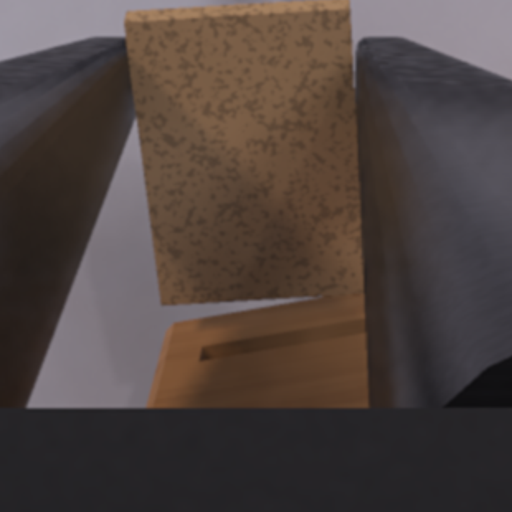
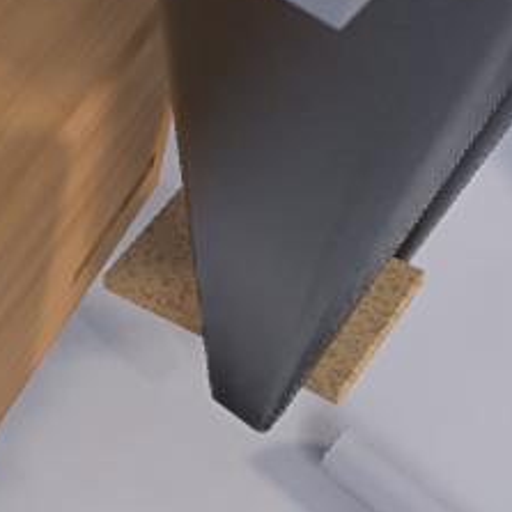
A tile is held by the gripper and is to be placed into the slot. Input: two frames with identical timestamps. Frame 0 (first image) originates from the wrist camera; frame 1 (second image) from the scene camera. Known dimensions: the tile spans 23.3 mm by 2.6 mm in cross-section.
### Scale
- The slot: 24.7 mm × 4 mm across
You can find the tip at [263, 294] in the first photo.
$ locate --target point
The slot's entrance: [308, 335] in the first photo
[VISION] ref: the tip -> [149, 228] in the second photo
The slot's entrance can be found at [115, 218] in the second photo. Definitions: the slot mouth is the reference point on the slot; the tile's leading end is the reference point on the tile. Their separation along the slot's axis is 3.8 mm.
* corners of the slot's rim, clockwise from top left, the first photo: [202, 346], [416, 309], [418, 323], [199, 361]
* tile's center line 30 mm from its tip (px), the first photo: [242, 59]
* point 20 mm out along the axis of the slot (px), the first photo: [274, 167]
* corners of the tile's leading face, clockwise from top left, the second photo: [193, 171], [194, 183], [103, 288], [102, 276]
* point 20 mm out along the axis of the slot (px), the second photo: [247, 285]
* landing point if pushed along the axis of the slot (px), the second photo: [126, 216]
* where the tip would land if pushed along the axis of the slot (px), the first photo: [269, 324]
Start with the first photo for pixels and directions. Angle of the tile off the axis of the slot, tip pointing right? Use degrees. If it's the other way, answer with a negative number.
-5.6
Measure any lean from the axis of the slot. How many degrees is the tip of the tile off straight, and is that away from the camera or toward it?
13.5°, away from the camera
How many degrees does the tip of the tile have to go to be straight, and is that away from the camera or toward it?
13.5°, toward the camera
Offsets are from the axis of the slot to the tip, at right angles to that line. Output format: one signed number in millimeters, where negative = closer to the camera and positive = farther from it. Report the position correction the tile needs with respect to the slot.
-5.4
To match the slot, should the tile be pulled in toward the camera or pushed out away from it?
Pulled in
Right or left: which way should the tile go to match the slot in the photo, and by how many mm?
Right, 4.1 mm
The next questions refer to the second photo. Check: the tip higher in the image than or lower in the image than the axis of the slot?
higher
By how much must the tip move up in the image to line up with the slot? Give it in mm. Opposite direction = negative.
-1.0
